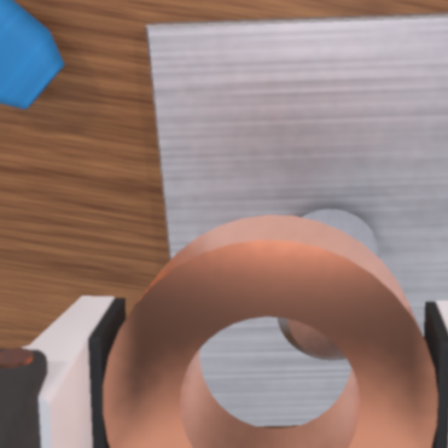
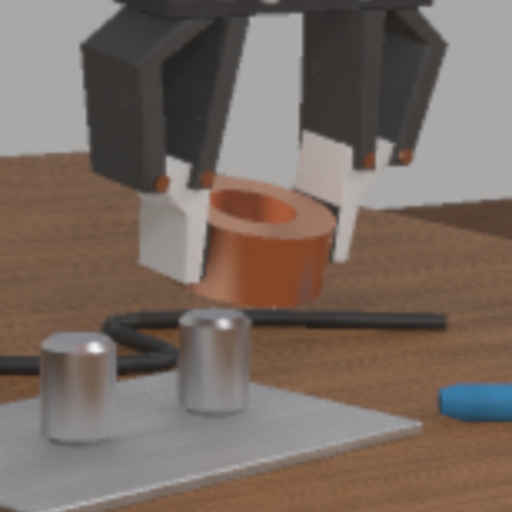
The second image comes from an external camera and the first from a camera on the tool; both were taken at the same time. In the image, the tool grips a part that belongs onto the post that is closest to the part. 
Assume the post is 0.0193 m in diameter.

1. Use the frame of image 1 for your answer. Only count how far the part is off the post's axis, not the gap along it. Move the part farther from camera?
No
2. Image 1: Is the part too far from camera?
Yes
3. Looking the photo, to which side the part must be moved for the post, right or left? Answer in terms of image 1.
Right
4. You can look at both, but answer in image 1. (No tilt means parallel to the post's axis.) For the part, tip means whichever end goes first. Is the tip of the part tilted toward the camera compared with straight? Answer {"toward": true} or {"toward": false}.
{"toward": false}
